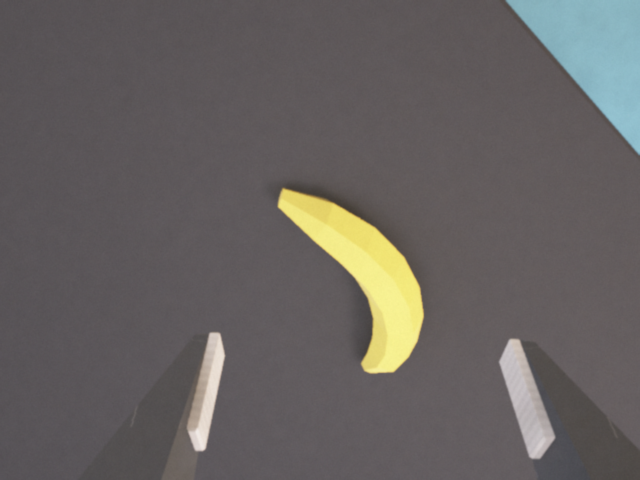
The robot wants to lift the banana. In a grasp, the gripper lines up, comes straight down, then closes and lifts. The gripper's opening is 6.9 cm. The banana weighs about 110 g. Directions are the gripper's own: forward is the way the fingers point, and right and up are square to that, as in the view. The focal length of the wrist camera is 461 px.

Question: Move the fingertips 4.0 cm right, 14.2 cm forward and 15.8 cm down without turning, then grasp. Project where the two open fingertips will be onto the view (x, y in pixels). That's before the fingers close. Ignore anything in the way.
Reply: (344, 312) and (442, 314)

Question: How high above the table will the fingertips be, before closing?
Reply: 1.2 cm

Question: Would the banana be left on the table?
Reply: No

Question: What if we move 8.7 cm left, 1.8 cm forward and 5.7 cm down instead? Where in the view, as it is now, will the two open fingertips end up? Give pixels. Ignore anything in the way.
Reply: (9, 392) and (202, 397)

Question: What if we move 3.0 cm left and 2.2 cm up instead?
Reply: (72, 279) and (392, 286)

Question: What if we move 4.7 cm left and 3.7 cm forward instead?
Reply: (91, 240) and (315, 244)

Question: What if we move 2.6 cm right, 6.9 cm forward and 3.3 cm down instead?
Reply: (326, 254) and (497, 258)

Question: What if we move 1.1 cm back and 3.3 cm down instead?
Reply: (230, 449) and (482, 455)

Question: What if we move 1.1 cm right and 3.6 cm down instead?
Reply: (274, 419) and (507, 424)

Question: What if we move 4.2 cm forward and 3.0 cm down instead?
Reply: (254, 296) and (448, 301)
